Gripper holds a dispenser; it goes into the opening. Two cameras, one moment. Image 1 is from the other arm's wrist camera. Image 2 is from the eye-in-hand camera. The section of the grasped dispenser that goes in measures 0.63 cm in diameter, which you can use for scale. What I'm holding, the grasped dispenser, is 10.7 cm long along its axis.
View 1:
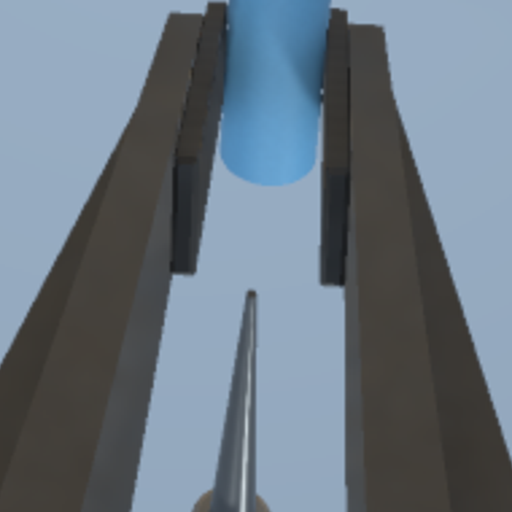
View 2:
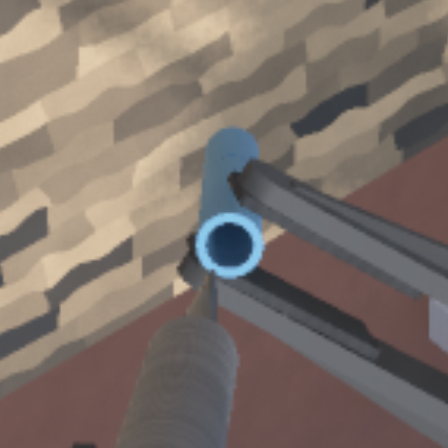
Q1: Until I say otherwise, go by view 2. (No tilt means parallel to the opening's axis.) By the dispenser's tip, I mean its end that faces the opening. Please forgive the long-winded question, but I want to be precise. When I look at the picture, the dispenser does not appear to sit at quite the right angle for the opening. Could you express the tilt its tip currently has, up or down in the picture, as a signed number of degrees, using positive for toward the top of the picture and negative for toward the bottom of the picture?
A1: -2°
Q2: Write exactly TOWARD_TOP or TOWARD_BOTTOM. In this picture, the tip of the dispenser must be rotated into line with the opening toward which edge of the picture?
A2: TOWARD_TOP
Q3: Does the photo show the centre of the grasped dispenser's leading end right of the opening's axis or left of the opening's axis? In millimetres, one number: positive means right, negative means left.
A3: -2.4
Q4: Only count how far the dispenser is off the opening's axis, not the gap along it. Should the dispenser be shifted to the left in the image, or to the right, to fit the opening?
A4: It should be shifted to the right.
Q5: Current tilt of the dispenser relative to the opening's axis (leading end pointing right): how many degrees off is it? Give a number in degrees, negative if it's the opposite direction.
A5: 2
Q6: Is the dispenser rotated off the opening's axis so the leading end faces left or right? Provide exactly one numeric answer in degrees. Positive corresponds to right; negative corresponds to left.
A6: 2
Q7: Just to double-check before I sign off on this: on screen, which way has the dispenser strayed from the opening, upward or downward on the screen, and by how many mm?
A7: Upward, 2.2 mm
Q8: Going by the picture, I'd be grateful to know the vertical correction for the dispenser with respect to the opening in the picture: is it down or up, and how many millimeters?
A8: Down, 2.2 mm
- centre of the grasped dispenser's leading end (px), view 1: (251, 293)
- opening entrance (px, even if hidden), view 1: (267, 151)
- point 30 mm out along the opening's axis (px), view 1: (252, 349)
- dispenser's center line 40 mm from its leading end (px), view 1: (233, 506)
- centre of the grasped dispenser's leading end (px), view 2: (212, 273)
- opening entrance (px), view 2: (229, 245)
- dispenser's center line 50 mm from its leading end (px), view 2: (188, 374)
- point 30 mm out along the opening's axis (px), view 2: (228, 299)
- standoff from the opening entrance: 24.5 mm
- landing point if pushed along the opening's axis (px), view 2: (214, 231)
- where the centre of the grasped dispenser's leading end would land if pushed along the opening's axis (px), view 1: (263, 132)
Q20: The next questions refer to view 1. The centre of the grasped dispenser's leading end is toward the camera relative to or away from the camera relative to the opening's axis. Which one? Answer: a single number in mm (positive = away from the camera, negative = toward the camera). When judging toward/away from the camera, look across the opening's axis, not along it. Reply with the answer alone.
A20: 3.2
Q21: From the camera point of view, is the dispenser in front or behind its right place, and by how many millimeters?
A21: Behind, 3.2 mm
